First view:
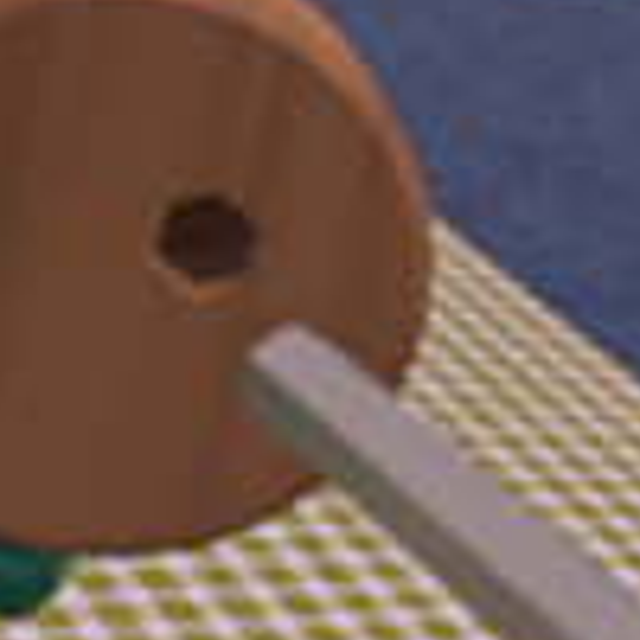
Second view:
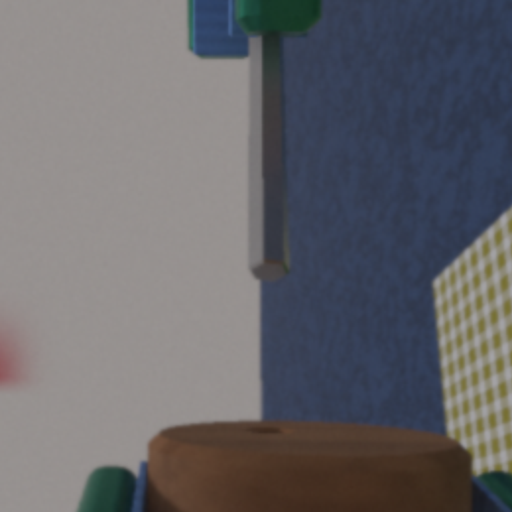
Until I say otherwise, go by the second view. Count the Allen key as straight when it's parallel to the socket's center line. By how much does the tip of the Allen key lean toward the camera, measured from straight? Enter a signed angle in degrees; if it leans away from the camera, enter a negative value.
25°
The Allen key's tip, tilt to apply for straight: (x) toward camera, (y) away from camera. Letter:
y
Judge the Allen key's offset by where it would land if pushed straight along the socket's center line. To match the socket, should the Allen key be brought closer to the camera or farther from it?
Closer
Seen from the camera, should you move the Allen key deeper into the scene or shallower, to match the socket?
Shallower
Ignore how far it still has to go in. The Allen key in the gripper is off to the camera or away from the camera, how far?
Away from the camera, 3 mm.
